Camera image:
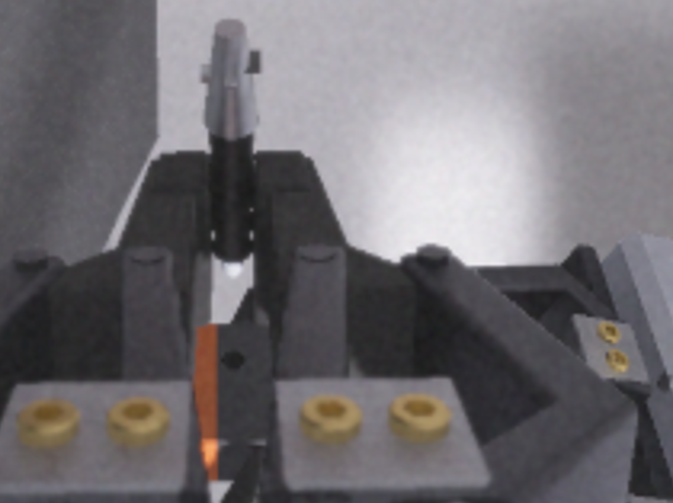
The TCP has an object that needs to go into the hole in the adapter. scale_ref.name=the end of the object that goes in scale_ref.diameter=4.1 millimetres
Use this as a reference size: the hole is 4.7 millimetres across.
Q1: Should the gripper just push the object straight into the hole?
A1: Yes. It's lined up and straight, so push it straight in.
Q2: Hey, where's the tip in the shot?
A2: (232, 273)
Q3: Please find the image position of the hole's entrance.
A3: (232, 360)
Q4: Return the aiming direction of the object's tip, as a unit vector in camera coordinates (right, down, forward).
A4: [0.00, 0.69, 0.72]
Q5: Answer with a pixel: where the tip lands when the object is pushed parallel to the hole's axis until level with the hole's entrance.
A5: (233, 360)
